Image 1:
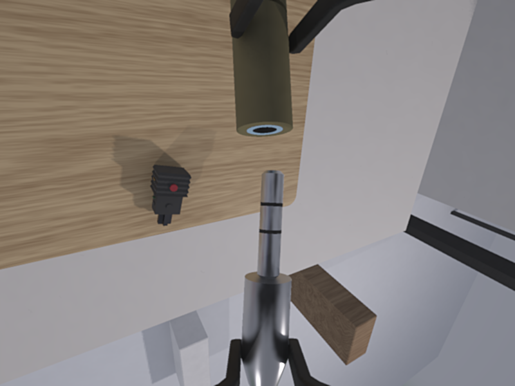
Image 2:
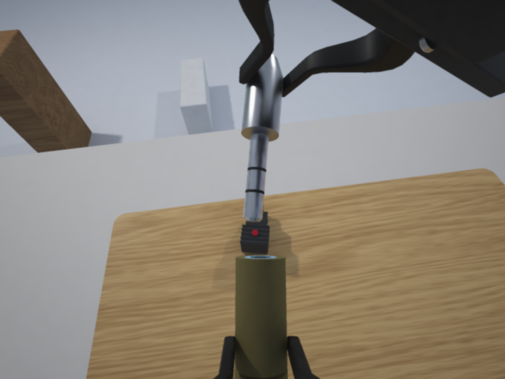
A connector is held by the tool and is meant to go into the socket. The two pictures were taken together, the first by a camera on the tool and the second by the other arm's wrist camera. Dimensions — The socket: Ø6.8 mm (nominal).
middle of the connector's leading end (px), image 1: (273, 171)
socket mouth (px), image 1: (264, 130)
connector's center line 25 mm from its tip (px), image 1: (268, 259)
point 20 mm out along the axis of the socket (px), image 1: (268, 201)
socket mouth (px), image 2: (260, 257)
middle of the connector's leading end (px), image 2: (252, 221)
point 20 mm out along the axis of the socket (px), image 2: (260, 194)
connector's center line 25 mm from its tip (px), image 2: (258, 148)
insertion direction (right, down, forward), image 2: [0.00, 0.99, -0.15]
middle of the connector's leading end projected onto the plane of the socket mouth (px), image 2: (252, 257)
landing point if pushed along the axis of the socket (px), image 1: (271, 131)
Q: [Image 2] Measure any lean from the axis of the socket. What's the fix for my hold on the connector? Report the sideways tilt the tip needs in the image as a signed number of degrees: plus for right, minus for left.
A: 5°
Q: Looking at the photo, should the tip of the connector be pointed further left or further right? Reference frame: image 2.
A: It should be pointed further right.
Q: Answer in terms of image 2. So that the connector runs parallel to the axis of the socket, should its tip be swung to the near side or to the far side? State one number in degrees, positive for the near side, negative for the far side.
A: -2
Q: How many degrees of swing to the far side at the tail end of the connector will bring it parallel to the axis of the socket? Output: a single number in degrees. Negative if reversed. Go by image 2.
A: -2
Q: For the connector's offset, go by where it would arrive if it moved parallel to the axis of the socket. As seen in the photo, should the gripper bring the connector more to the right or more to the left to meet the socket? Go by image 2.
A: It should bring it more to the right.
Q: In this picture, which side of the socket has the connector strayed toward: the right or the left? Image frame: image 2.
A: It has strayed toward the left.
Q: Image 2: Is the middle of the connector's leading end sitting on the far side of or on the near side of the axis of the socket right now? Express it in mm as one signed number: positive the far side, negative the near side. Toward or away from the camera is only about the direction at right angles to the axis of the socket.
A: 0.7
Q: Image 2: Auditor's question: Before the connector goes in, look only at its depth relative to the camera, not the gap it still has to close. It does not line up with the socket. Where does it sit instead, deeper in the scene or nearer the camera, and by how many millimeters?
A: Deeper in the scene, 0.7 mm
